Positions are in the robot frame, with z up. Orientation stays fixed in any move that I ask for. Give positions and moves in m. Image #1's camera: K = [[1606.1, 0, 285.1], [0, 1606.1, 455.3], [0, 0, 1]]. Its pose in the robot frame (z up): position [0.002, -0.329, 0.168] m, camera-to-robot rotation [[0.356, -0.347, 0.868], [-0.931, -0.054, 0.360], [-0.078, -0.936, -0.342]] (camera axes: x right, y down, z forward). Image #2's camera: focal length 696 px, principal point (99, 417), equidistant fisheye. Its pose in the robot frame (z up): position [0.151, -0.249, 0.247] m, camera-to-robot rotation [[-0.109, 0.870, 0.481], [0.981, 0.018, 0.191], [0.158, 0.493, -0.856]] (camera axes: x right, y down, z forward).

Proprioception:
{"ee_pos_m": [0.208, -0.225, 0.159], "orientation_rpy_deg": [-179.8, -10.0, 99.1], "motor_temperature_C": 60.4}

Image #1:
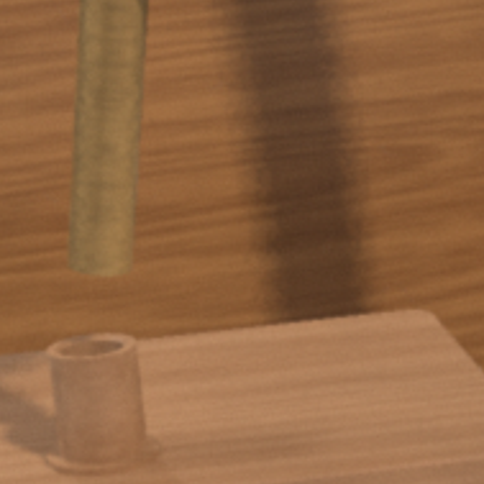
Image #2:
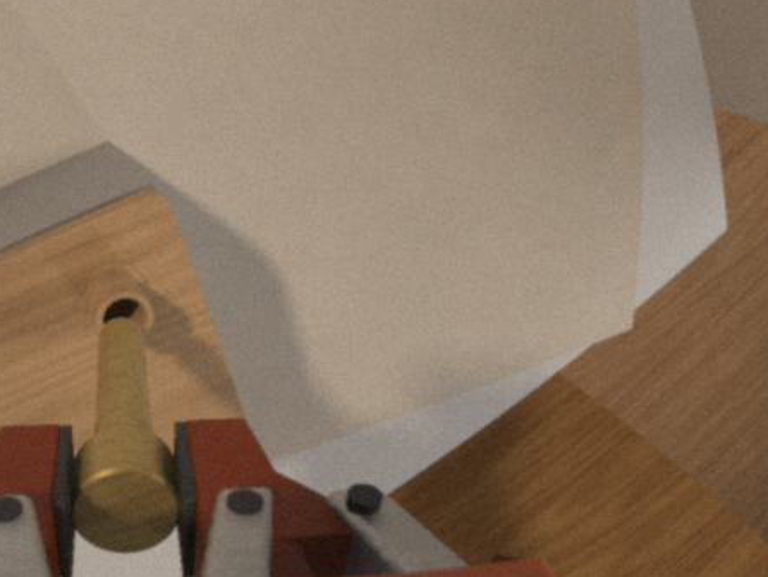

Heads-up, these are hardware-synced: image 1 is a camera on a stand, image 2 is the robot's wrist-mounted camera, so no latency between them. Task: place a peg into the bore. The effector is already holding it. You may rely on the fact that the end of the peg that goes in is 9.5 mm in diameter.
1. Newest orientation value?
[-179.8, -10.0, 99.1]
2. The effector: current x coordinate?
0.208
